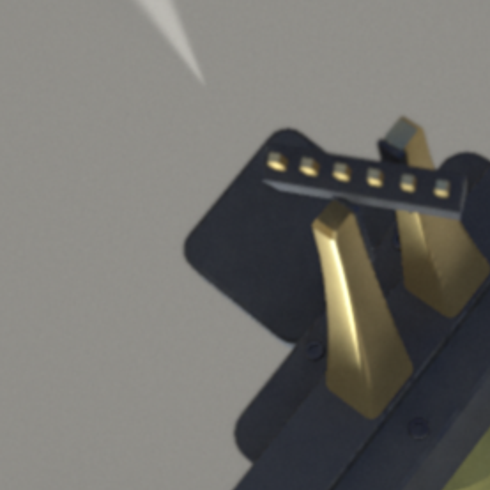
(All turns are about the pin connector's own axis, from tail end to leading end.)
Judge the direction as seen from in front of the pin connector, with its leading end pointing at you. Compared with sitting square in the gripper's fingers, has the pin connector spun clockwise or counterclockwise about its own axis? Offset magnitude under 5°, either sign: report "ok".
Counterclockwise
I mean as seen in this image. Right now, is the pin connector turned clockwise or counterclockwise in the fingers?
Counterclockwise
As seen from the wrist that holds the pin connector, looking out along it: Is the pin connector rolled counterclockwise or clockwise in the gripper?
Clockwise
